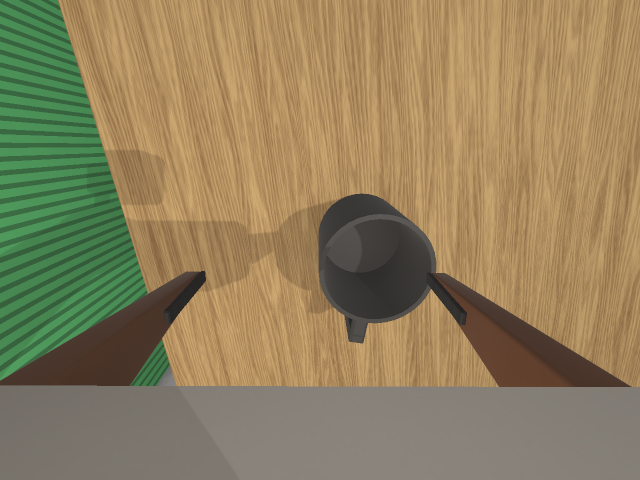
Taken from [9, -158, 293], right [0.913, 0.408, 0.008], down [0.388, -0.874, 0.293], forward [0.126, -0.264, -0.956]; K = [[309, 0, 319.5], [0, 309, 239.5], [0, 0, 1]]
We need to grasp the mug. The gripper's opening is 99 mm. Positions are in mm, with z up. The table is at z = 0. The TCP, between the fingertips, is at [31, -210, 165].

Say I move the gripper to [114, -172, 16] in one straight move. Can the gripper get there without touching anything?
No.
